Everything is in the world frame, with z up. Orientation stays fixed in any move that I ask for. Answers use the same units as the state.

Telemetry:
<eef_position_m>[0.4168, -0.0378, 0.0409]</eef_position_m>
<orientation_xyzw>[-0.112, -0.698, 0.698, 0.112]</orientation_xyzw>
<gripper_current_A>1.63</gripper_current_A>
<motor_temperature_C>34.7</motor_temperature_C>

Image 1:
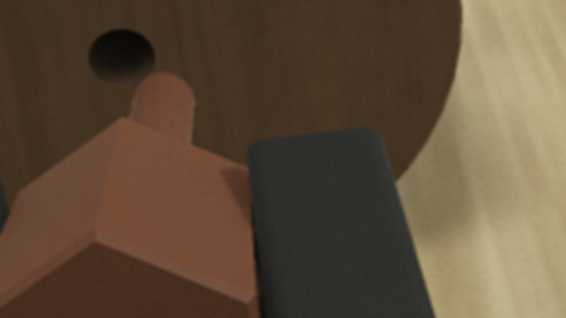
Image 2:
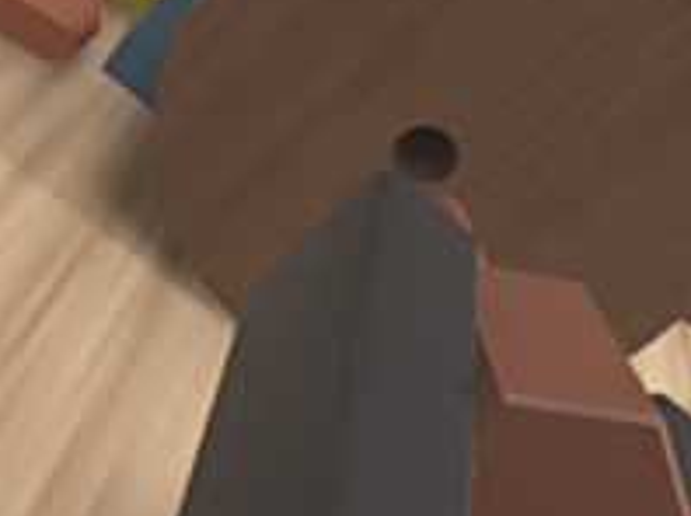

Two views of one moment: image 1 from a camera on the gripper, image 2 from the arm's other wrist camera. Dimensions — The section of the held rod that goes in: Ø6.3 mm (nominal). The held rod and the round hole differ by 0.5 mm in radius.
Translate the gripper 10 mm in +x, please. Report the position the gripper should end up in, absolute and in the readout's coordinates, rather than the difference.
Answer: [0.4268, -0.0378, 0.0409]
